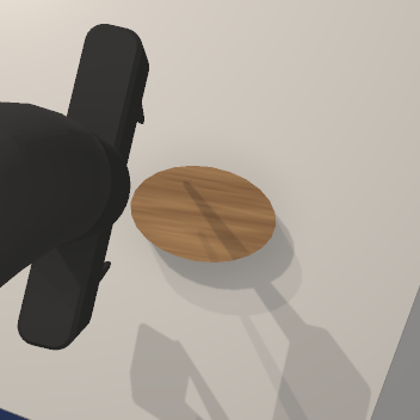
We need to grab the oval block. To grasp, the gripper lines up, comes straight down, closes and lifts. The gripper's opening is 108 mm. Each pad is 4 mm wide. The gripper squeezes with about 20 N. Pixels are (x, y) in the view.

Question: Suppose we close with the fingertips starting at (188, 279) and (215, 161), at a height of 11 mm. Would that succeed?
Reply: Yes.
